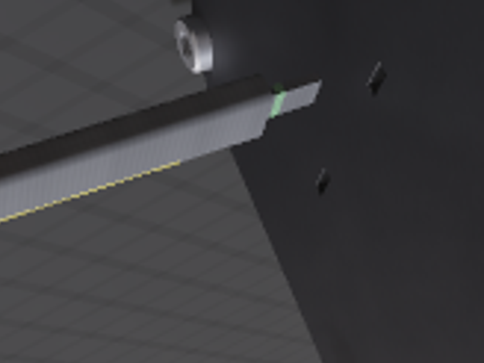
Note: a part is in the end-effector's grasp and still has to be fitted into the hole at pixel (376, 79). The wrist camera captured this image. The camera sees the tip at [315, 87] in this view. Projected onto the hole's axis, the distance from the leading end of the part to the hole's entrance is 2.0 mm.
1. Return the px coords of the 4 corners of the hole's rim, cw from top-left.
[379, 62], [385, 74], [374, 96], [368, 84]
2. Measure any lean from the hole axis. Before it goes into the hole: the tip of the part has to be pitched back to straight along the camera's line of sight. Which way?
Toward the lens
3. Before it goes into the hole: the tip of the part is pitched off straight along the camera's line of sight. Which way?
Away from the lens
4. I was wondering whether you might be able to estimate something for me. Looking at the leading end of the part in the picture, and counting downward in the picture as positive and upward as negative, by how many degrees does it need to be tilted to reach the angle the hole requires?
+1.6°
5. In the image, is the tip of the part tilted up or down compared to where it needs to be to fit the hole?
up
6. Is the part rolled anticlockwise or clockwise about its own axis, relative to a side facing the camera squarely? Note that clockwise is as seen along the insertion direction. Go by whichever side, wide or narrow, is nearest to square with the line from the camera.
anticlockwise
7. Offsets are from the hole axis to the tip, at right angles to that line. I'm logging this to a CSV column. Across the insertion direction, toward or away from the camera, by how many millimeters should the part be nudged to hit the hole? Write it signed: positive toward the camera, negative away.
8.7
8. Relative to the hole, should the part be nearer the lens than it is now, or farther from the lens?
Nearer
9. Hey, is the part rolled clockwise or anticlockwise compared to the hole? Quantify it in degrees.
Can't tell exactly from this view: probably between 15.0° clockwise and 18.0° anticlockwise. I'd look again from closer, or from another side.
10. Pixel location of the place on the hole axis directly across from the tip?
[354, 85]
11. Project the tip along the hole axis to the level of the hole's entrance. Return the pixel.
[335, 81]
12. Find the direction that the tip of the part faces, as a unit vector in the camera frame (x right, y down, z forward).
[0.86, -0.32, 0.40]
